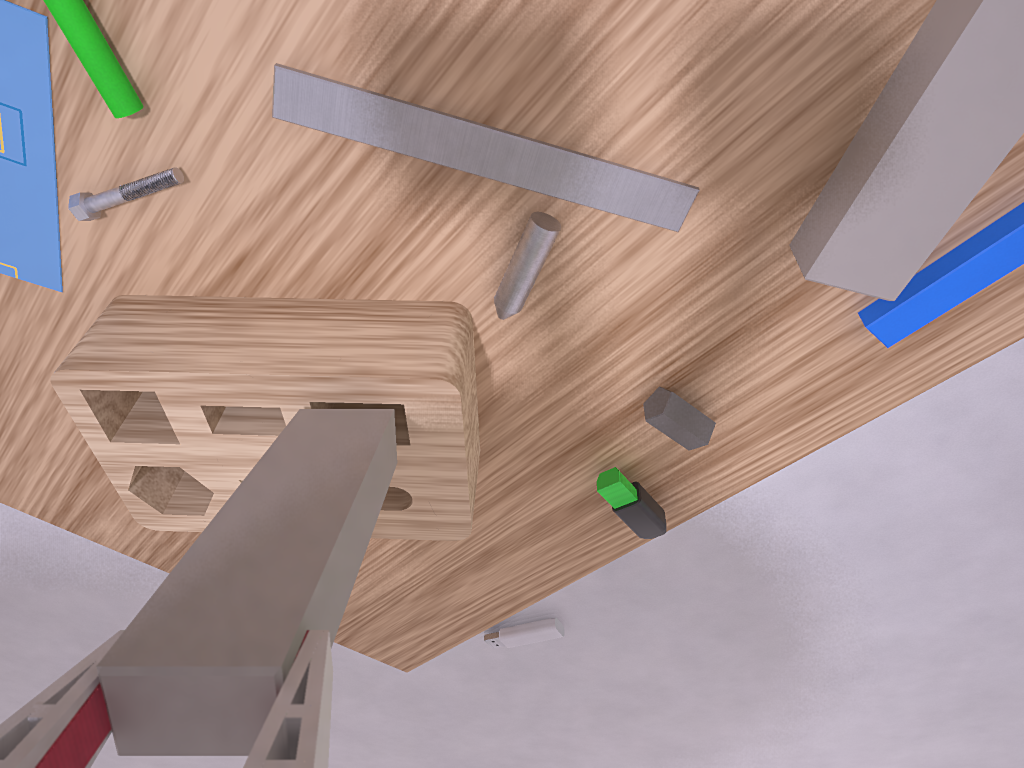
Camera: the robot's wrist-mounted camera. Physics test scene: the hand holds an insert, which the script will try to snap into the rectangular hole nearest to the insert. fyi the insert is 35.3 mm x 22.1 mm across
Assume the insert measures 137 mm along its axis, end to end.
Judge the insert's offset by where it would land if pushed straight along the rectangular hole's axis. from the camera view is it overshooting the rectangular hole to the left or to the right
to the left
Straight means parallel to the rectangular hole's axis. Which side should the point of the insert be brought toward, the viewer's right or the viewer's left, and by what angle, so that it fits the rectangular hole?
The viewer's left, 5°
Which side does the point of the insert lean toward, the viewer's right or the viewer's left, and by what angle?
The viewer's right, 5°
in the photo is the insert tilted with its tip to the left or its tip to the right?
right
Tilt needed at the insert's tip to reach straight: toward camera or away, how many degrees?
Toward, 23°
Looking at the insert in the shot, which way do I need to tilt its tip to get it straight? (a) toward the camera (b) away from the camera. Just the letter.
a
